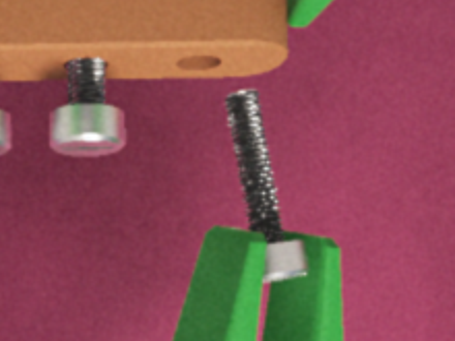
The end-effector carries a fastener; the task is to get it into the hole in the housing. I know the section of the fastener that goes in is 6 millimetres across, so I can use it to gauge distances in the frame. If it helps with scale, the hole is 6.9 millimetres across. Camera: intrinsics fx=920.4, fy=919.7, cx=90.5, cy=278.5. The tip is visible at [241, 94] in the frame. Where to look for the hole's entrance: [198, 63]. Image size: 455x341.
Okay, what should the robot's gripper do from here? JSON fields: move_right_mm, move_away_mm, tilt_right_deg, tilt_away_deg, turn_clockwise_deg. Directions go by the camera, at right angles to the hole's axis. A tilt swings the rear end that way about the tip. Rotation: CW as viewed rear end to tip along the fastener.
{"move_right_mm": -6.5, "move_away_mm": -12.9, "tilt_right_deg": -8, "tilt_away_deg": -2, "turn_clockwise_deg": 0}
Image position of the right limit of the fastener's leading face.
[258, 90]
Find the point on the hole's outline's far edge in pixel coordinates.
[199, 70]
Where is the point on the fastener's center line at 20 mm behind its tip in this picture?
[262, 212]
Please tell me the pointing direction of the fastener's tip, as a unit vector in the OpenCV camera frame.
[-0.16, -0.98, 0.09]
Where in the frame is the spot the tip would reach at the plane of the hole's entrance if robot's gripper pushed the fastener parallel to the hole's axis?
[240, 86]
